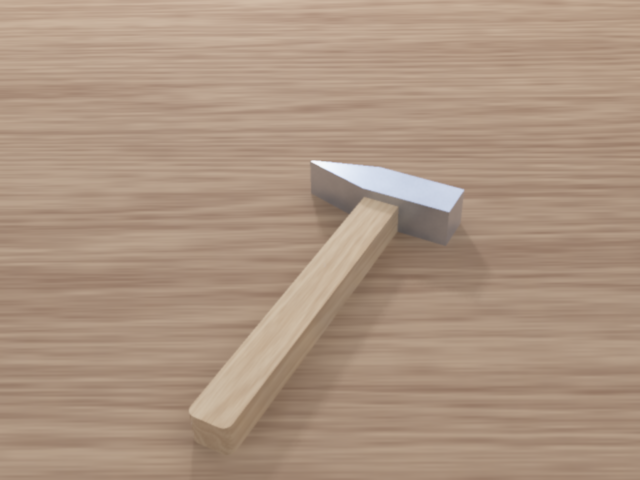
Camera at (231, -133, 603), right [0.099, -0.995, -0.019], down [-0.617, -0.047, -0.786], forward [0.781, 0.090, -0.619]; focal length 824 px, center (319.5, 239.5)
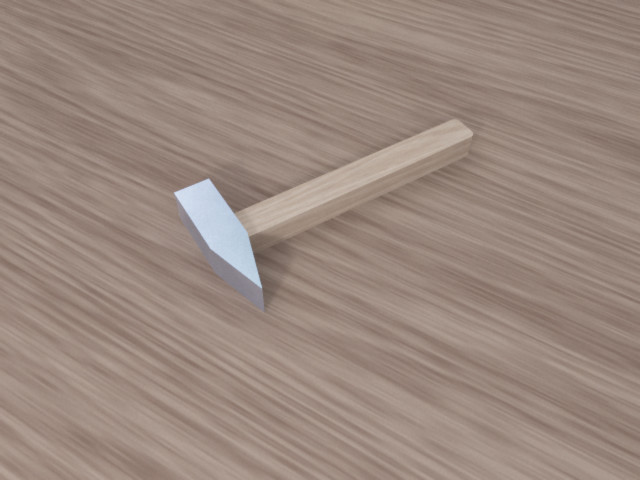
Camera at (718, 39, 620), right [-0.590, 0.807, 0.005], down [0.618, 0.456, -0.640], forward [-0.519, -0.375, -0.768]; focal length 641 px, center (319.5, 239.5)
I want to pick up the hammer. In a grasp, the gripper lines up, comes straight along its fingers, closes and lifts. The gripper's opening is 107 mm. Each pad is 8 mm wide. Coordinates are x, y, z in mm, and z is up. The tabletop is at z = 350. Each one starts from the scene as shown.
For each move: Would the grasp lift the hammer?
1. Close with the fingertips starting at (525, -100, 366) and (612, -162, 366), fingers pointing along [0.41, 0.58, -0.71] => No
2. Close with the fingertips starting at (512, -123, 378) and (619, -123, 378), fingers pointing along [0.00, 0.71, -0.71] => No
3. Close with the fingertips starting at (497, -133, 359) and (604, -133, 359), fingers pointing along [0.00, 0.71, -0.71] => Yes
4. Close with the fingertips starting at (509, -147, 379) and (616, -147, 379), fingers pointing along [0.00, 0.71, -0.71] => No
